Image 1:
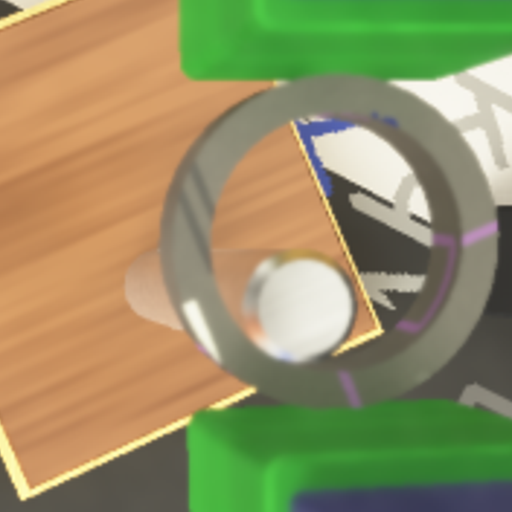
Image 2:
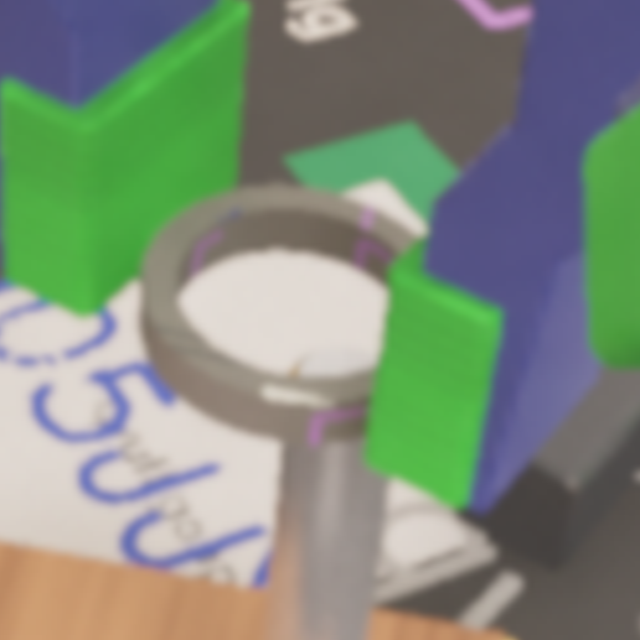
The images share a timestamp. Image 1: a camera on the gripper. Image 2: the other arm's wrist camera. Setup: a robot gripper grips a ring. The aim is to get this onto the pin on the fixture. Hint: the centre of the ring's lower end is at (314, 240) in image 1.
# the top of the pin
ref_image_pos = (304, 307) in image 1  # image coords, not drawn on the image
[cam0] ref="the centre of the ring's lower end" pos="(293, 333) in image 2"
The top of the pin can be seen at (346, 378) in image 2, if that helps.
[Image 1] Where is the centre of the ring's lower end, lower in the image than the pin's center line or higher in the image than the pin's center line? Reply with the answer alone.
higher

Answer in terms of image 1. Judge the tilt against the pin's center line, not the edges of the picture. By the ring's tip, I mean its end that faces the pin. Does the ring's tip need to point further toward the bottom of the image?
Yes

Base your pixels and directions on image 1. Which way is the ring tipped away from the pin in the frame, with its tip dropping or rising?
rising

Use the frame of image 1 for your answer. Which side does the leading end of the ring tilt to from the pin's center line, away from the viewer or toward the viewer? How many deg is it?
0°
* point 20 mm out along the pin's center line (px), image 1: (403, 323)
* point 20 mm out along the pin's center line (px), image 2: (367, 202)
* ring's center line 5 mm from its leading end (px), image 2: (299, 292)
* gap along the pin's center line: 1.8 mm
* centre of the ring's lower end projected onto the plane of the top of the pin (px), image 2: (292, 348)
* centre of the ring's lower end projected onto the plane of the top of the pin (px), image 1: (307, 240)

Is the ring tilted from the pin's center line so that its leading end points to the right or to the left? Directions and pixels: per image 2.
left

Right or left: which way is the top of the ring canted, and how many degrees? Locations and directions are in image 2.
Right, 3 degrees
